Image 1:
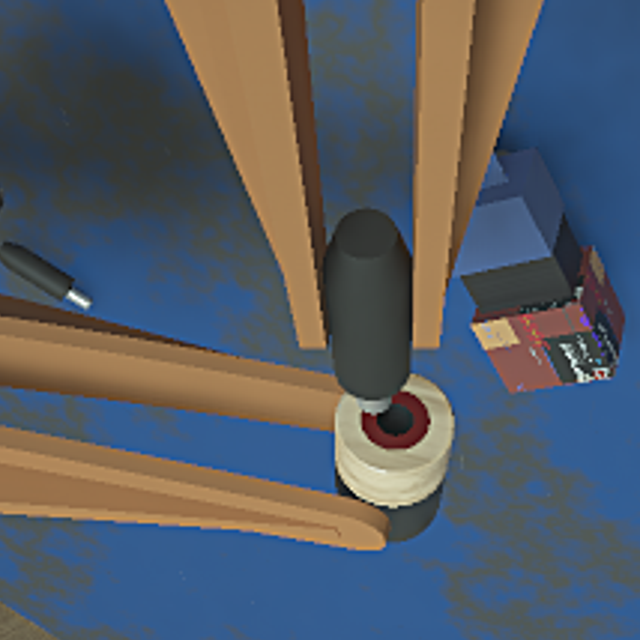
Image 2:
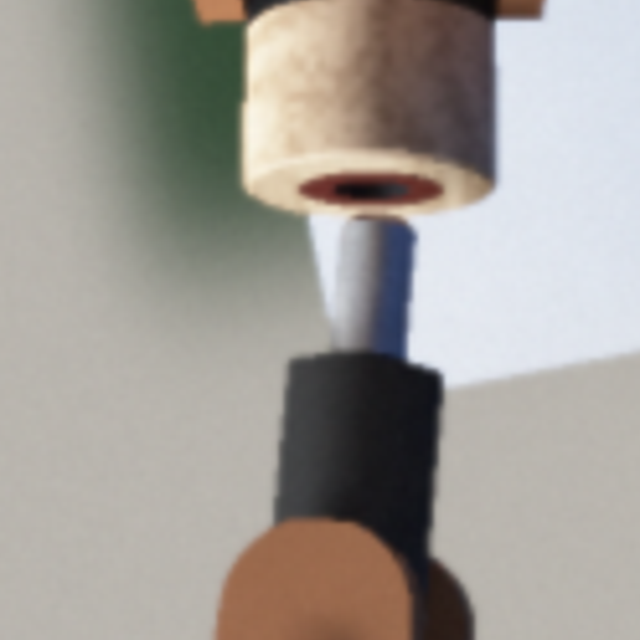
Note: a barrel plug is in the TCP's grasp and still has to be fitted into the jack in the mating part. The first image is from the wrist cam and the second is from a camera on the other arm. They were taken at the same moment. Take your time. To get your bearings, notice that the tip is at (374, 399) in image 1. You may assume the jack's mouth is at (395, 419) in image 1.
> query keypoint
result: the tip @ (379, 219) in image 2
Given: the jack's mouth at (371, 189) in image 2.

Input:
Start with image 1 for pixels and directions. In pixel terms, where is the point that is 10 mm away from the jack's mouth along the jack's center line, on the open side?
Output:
(398, 386)
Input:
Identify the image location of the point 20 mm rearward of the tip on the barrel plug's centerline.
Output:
(371, 335)
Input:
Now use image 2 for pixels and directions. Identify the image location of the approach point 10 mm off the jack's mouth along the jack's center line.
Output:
(370, 322)
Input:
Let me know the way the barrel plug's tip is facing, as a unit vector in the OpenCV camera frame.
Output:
[0.08, -0.99, 0.14]
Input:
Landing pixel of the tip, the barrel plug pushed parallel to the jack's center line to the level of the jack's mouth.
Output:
(380, 177)
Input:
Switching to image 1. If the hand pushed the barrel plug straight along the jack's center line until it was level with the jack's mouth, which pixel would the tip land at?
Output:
(373, 409)
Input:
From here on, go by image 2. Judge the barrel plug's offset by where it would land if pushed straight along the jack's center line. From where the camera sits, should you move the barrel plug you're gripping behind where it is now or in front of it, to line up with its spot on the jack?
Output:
Behind
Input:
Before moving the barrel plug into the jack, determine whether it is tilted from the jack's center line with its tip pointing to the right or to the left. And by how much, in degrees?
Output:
5° right
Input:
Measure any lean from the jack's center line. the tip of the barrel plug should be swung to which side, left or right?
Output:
left
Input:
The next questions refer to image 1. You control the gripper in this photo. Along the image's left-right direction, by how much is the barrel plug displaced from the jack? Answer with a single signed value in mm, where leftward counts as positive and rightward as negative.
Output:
+3 mm
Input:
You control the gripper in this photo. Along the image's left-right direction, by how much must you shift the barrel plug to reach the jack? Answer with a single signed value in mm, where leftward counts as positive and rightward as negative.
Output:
-3 mm
